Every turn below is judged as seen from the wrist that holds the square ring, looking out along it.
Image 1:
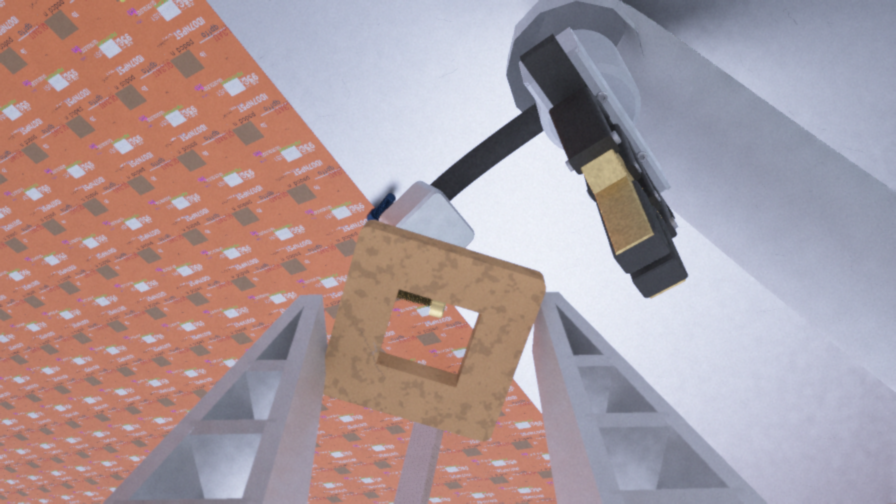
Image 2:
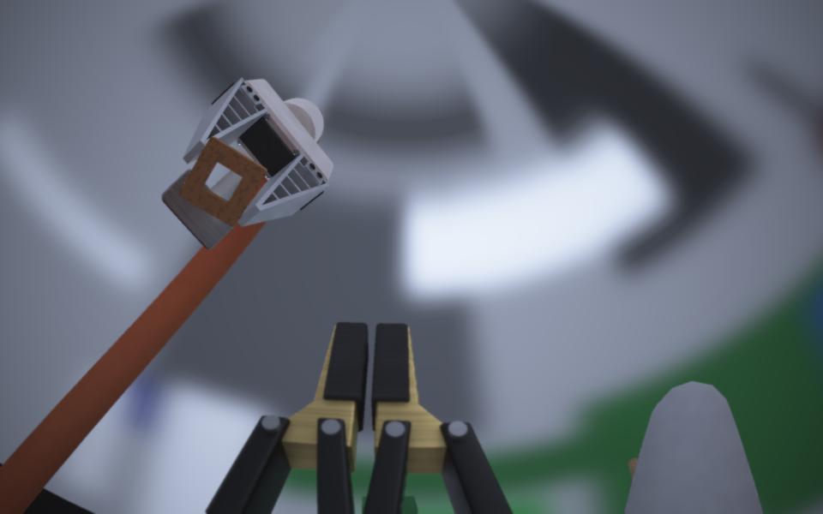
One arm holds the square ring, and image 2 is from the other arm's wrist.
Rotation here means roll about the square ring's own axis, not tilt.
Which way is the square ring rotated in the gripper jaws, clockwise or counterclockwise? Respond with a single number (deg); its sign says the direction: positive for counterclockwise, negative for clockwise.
-17

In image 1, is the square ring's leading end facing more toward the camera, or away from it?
Away
